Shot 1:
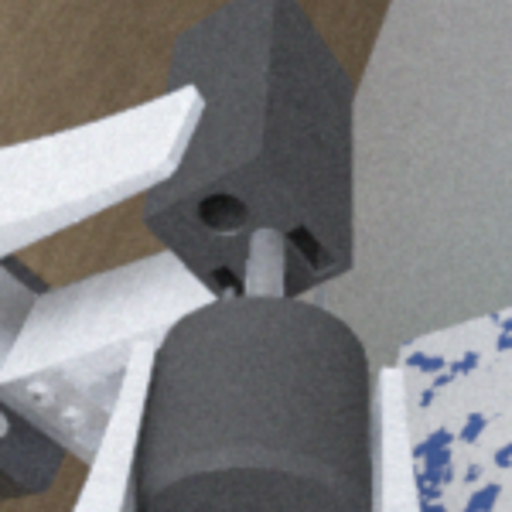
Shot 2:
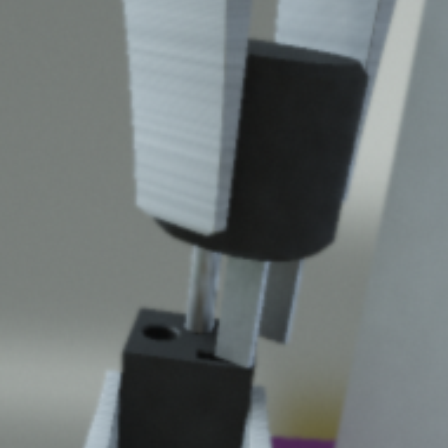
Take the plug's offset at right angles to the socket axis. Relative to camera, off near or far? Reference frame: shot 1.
Far
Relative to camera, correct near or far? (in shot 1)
Near
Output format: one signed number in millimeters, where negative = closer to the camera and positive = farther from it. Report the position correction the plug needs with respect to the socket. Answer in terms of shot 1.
-4.5
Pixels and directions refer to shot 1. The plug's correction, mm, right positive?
-3.5 mm
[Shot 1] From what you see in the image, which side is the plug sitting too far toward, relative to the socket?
The right
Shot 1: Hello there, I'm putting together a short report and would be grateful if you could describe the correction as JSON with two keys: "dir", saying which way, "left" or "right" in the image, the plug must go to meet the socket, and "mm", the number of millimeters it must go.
{"dir": "left", "mm": 3.5}
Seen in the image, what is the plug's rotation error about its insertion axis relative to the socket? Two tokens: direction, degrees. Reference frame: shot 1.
clockwise 28.3
